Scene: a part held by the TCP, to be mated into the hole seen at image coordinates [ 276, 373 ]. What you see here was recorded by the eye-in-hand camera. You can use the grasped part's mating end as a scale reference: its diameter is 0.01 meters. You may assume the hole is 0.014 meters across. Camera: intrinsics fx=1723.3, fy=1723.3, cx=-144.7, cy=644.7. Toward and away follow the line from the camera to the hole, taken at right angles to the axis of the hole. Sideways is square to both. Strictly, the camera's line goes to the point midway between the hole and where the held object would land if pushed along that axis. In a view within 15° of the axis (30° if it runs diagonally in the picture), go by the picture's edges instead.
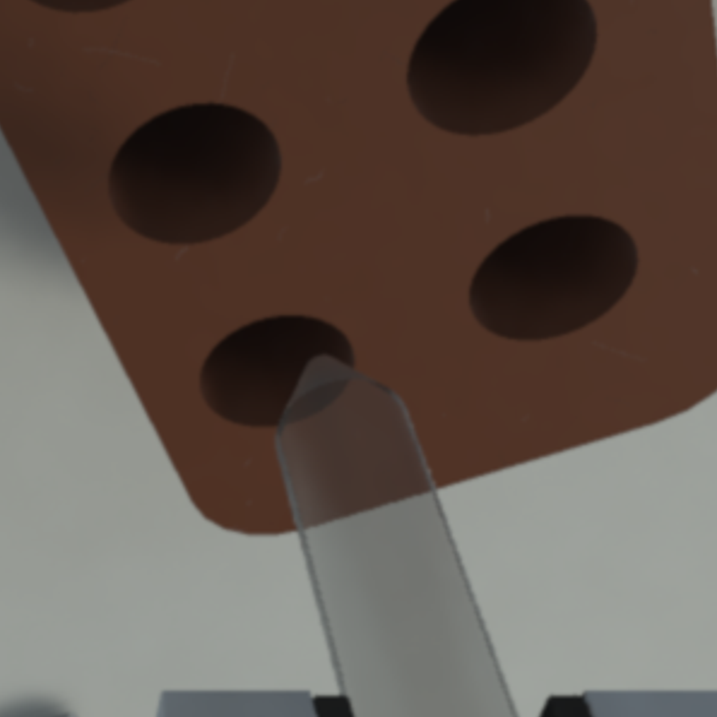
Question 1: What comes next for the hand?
Swing the part's tail end 10 degrees away from the viewer, pivoting on its tip. Move the part 3.7 mm to the left and 12.8 mm away from the viewer. Then push it straight in.
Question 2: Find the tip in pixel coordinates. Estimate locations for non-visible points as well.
[321, 368]
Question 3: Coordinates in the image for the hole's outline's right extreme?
[354, 353]
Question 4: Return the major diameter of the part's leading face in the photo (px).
32 px
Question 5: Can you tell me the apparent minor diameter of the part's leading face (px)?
25 px
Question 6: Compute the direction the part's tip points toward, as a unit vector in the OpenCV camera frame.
[0.03, -0.67, 0.74]
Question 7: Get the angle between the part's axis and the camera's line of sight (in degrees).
35 degrees
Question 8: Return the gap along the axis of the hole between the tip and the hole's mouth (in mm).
13.6 mm
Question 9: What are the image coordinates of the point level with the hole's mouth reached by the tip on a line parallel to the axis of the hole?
[295, 258]
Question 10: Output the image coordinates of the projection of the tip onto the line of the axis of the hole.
[299, 482]
